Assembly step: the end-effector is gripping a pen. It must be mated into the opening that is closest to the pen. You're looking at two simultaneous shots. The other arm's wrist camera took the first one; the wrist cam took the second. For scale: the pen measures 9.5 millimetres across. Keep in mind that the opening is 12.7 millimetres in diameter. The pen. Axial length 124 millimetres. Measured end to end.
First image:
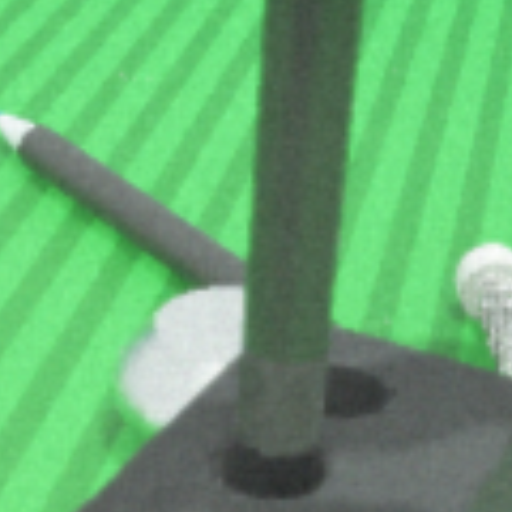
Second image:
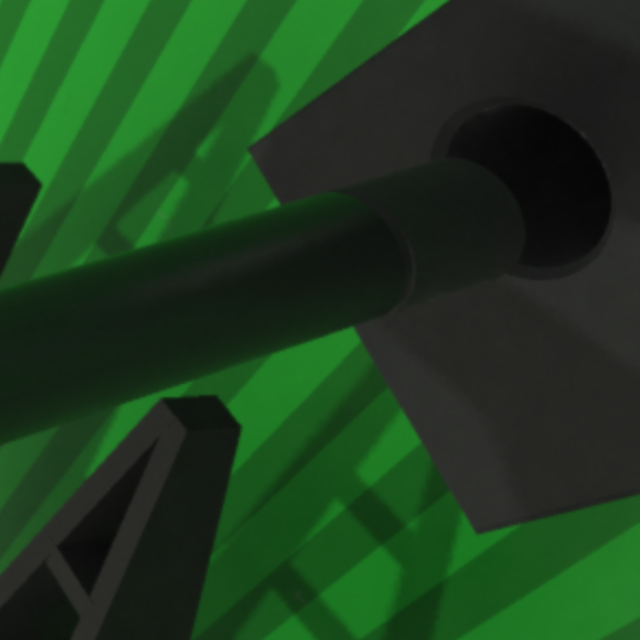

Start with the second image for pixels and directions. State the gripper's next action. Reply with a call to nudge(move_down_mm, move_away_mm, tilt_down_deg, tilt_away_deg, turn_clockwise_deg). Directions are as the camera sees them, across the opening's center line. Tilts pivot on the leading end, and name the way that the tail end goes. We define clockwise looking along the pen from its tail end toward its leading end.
nudge(-1.0, -0.7, 0, 0, 0)
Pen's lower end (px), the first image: [277, 438]
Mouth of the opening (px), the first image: [271, 463]
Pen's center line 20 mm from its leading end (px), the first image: [290, 277]
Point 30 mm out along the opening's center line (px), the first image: [291, 221]
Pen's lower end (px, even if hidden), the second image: [471, 216]
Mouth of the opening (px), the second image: [515, 188]
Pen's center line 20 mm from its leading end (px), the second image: [262, 282]
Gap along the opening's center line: 4.3 mm
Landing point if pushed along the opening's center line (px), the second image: [513, 203]
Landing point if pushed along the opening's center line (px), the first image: [274, 469]
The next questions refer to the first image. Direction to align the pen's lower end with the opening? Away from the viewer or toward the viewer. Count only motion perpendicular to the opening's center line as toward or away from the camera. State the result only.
Away
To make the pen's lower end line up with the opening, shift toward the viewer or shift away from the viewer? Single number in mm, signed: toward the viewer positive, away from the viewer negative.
-1.2
